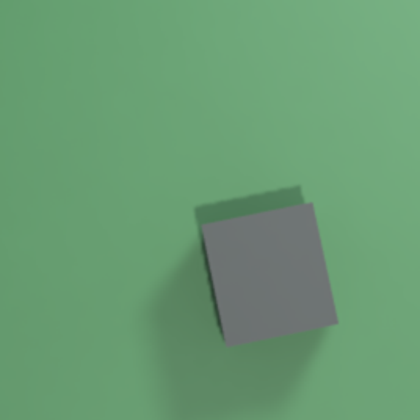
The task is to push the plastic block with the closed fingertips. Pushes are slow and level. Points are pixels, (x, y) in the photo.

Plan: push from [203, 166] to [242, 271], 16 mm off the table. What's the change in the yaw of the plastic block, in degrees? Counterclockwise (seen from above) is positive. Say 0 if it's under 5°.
44
